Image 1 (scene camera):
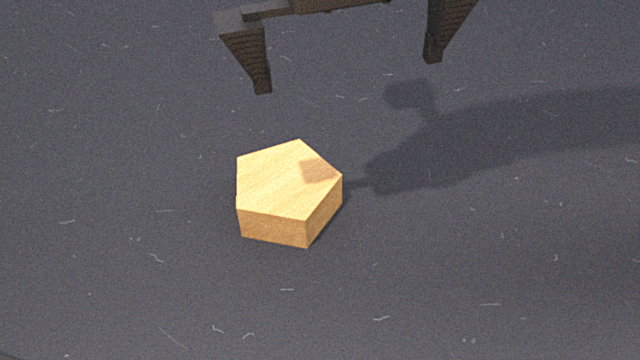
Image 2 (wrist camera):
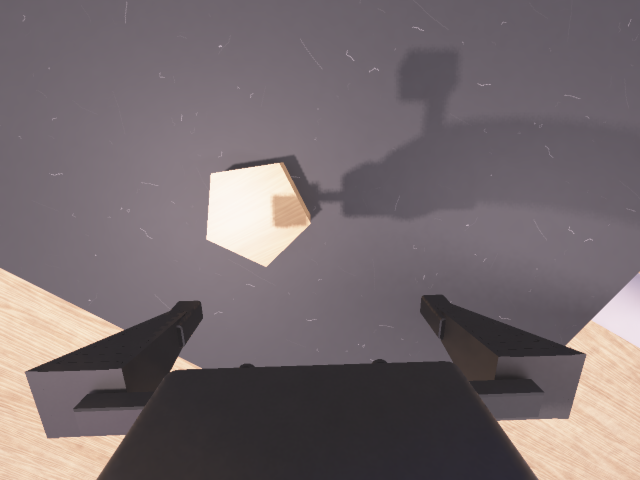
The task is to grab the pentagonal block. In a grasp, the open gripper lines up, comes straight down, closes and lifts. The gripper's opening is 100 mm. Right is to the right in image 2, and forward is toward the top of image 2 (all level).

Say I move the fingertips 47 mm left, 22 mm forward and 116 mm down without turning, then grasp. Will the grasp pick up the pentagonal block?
Yes.
